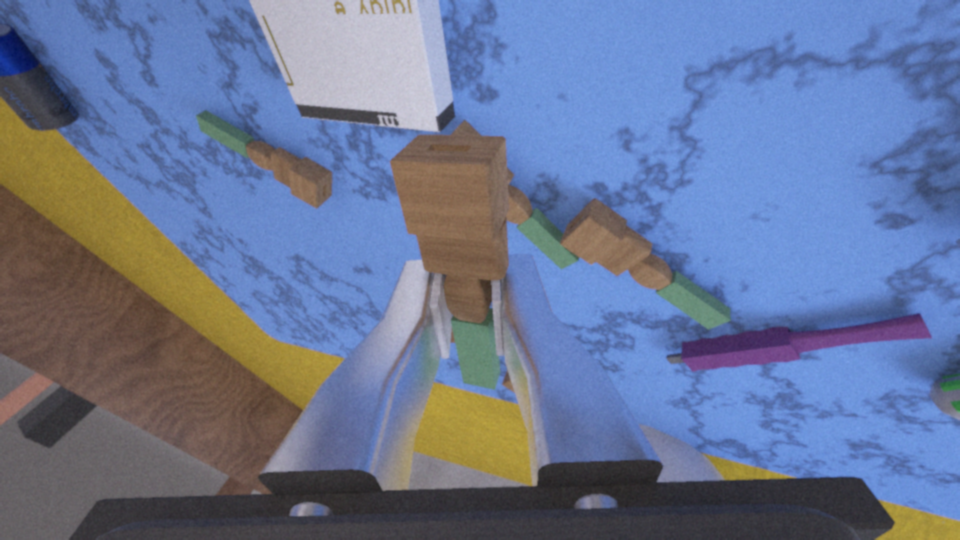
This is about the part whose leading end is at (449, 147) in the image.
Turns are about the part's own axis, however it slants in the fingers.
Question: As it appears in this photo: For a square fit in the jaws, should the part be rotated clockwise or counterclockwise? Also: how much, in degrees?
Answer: 17 degrees counterclockwise

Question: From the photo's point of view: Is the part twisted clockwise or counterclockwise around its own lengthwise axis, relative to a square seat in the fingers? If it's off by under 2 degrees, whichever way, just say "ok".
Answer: clockwise
